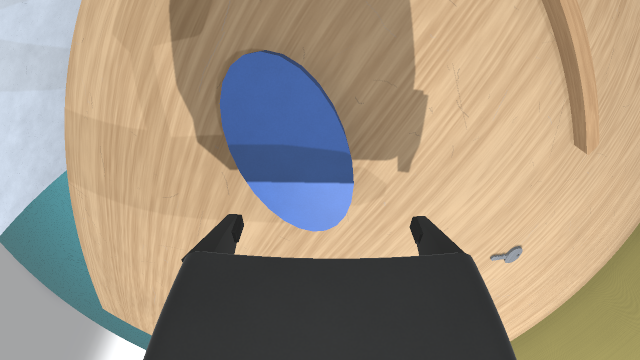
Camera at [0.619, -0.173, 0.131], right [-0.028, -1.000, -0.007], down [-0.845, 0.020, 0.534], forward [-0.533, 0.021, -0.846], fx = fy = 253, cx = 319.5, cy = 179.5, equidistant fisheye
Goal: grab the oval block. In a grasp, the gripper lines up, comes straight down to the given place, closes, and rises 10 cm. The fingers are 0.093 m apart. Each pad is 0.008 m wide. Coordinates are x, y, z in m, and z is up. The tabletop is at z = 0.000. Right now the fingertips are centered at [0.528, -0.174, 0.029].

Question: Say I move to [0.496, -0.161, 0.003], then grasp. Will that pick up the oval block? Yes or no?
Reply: No

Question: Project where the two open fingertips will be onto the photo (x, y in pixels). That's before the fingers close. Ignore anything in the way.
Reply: [244, 229] and [375, 231]

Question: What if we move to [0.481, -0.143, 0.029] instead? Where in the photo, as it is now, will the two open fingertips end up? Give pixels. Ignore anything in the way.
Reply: [217, 268] and [352, 275]

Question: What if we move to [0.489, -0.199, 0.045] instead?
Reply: [292, 285] and [440, 279]

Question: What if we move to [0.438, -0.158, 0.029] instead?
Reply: [250, 302] and [366, 305]

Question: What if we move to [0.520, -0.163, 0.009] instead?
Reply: [237, 207] and [383, 209]
